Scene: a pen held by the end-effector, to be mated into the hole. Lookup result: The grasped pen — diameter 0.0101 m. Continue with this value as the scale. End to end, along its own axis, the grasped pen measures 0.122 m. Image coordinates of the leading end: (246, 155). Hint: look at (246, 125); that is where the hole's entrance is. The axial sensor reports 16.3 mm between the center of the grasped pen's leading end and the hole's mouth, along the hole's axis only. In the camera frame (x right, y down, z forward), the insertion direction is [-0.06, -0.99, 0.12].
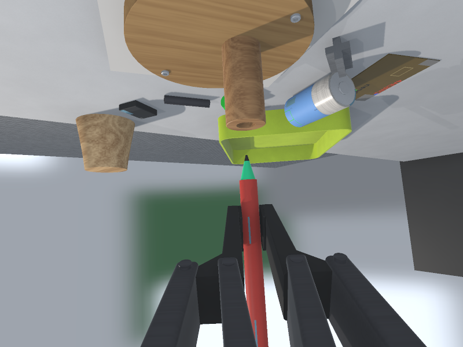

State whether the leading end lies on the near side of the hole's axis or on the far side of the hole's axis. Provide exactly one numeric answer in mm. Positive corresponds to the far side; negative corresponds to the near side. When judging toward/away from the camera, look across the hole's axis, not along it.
4.5

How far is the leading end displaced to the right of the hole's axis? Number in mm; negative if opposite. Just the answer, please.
-0.9

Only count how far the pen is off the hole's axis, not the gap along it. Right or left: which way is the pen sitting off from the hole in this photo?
left

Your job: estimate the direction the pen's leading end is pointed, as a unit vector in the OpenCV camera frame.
[-0.06, -0.99, 0.12]

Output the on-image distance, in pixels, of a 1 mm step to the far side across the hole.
0.5

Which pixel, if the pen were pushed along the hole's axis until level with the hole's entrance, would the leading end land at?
(244, 127)

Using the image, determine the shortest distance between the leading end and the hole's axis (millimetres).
4.5 mm
